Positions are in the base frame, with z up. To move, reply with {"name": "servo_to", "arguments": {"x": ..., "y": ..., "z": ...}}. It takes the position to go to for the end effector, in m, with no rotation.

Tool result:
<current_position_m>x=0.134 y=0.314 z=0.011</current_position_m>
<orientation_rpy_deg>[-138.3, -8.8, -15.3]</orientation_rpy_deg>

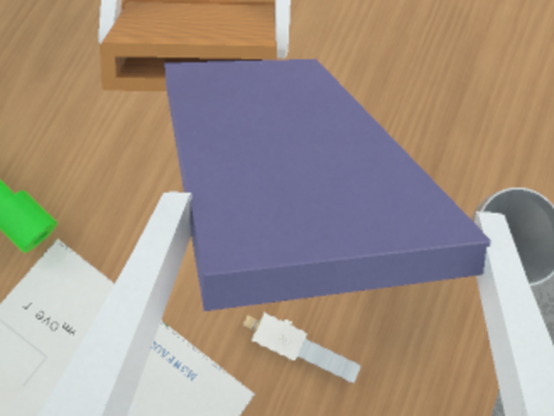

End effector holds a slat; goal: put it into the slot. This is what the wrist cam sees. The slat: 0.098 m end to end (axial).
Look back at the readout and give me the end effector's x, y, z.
x=0.134 y=0.314 z=0.011
